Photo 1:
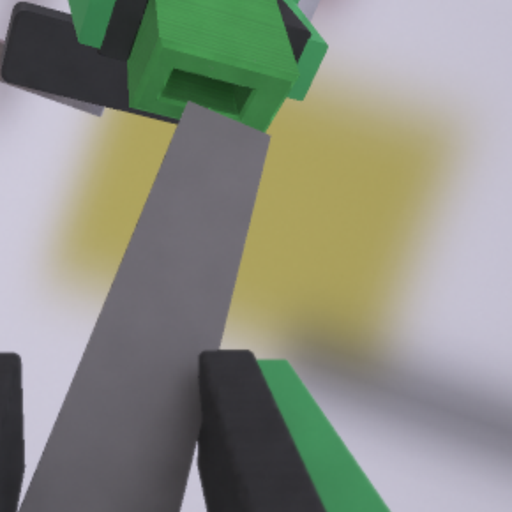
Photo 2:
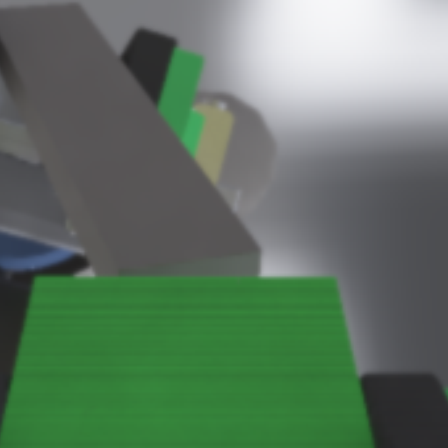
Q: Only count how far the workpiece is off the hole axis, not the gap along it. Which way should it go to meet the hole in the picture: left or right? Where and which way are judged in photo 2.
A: Left
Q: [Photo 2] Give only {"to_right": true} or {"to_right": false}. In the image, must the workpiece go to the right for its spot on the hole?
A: {"to_right": false}
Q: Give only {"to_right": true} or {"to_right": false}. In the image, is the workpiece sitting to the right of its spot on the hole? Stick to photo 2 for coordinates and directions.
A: {"to_right": true}
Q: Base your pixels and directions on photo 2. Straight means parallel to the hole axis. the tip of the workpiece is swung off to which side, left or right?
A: right
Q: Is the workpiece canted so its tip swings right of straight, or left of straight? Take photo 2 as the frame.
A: Right
